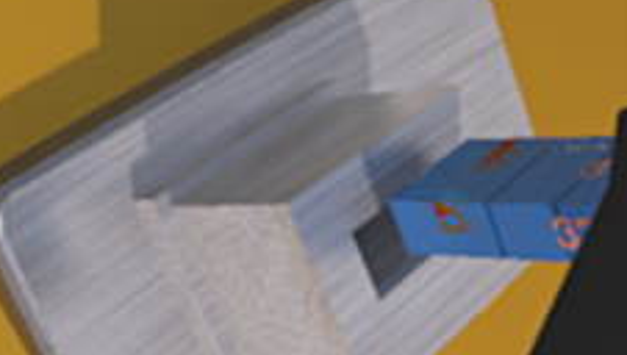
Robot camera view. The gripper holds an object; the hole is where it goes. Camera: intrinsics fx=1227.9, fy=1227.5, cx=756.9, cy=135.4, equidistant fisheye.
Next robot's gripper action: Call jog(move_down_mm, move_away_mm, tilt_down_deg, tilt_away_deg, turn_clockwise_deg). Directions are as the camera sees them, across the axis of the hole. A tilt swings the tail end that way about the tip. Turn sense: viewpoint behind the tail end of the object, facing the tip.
jog(3.8, -0.8, -2, -1, 1)

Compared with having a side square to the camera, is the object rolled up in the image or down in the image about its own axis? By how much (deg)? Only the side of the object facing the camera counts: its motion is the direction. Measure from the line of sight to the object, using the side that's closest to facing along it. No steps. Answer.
29° down

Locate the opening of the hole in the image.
(411, 227)

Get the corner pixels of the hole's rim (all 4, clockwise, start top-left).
(357, 232), (441, 167), (461, 222), (381, 290)

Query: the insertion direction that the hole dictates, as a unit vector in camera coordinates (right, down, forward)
[-0.88, 0.05, 0.47]

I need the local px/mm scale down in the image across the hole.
8.3

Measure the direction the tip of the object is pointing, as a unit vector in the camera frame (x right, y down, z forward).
[-0.89, 0.02, 0.45]

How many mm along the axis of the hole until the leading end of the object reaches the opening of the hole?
3 mm

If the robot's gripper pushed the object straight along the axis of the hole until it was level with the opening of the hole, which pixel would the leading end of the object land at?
(415, 195)
